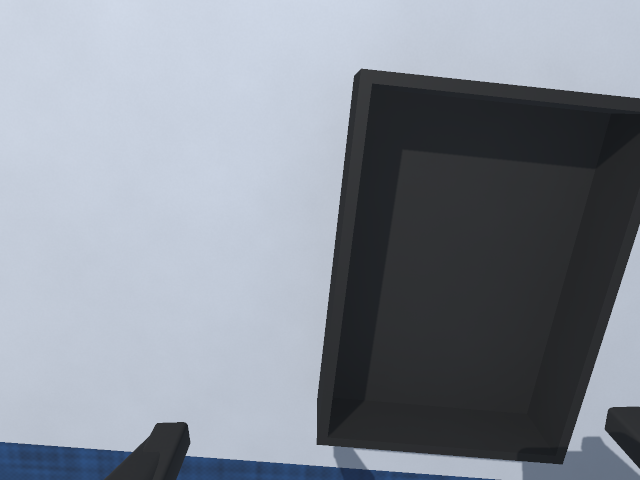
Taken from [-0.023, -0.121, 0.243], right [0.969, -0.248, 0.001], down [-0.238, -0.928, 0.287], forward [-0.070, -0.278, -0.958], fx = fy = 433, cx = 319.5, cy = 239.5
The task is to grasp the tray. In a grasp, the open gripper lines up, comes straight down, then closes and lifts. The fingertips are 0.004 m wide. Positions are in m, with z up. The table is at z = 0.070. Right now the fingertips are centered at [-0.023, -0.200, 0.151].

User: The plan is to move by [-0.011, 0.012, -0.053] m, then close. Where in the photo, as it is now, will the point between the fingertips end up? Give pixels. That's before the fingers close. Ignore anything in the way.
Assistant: [335, 302]

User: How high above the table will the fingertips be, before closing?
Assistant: 0.028 m

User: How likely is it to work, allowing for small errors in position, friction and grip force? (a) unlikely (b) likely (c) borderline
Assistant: c

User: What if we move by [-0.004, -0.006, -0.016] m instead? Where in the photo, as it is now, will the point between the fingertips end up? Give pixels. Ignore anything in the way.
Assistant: [375, 406]

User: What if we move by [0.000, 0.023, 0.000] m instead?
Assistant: [377, 347]

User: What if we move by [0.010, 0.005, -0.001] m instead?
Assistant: [430, 399]

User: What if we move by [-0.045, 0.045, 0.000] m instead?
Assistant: [168, 309]

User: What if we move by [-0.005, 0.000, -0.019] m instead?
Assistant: [369, 383]

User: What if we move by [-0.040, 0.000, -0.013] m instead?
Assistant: [252, 423]
